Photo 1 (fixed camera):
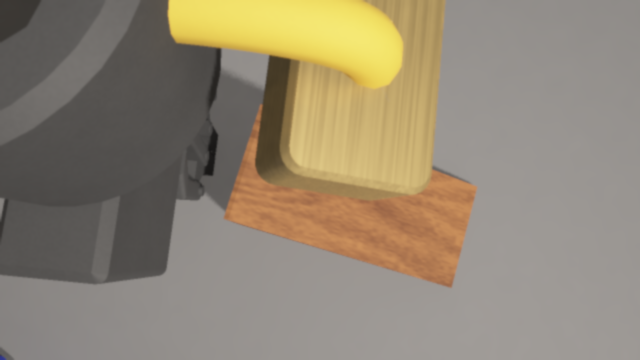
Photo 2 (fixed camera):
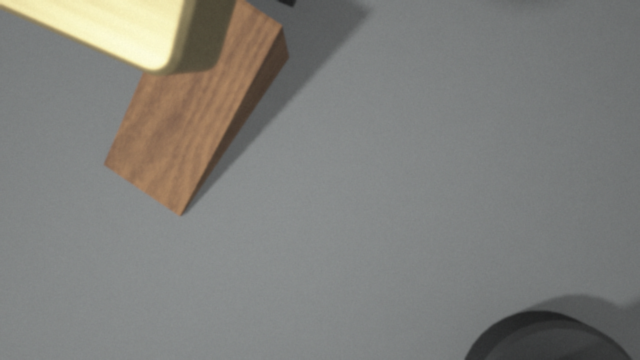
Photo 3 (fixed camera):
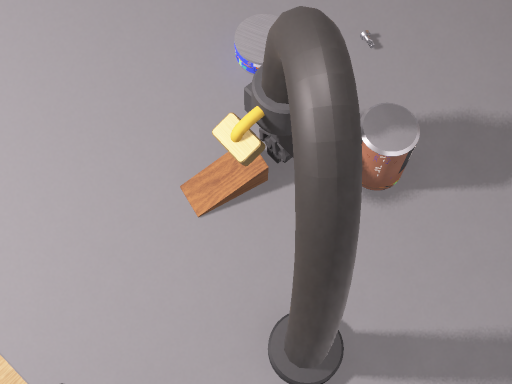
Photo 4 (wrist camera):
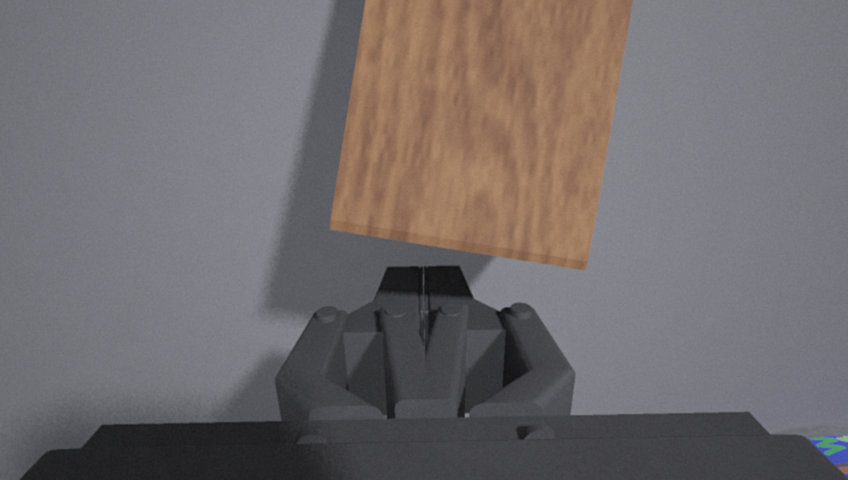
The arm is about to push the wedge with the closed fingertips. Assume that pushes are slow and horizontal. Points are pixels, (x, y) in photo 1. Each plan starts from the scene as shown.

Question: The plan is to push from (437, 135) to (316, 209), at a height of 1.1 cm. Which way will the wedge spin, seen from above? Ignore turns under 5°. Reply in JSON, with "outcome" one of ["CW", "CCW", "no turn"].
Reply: {"outcome": "CW"}

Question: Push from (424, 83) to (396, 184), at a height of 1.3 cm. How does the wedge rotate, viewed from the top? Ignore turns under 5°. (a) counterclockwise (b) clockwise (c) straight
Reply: b

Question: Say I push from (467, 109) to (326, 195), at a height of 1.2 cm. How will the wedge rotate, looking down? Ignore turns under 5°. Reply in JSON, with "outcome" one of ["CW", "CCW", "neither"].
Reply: {"outcome": "CW"}

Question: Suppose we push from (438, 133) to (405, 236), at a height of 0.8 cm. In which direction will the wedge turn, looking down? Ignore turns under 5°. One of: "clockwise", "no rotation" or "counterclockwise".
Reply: clockwise

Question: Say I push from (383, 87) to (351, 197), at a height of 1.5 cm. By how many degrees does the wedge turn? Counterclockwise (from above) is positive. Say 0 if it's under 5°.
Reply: -16
